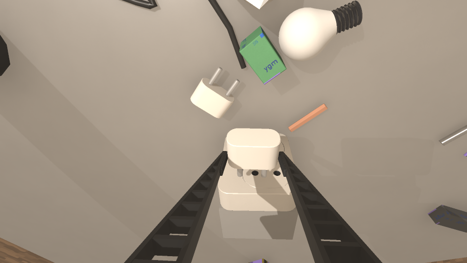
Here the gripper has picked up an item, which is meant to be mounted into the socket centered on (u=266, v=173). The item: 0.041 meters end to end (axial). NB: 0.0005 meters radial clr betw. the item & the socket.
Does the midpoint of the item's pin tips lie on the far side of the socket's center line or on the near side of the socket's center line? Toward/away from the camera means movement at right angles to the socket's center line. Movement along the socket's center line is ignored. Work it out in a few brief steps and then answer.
Tip at (251, 175), socket at (266, 173)
Gap along the axis ≈ 9.4 mm
Pushed straight in, it lands at (251, 183)
Its miss has a component of 11.1 px to the near side
Scale that way ≈ 0.89 px/mm
Offset = 11.1 / 0.89 = 12.5 mm
So: Near side
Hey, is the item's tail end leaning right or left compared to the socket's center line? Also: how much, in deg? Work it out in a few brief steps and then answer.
Tip at (251, 175)
30 mm back along its center line: (252, 148)
If it were straight, that would be at (251, 146)
The difference has a component of 1.3 px right
At about 1.41 px/mm, that's 1.3 / 1.41 = 0.9 mm
Its tail end leans asin(0.9 / 30) = 2° that way, so its tip points left
So: 2° right
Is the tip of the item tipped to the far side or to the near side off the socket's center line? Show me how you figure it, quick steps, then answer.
Tip at (251, 175)
30 mm back along its center line: (252, 148)
If it were straight, that would be at (251, 146)
The difference has a component of 2.2 px to the near side
At about 0.89 px/mm, that's 2.2 / 0.89 = 2.5 mm
Its tail end leans asin(2.5 / 30) = 5° that way, so its tip points to the far side
So: Far side
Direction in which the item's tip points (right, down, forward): [0.02, 0.76, 0.65]
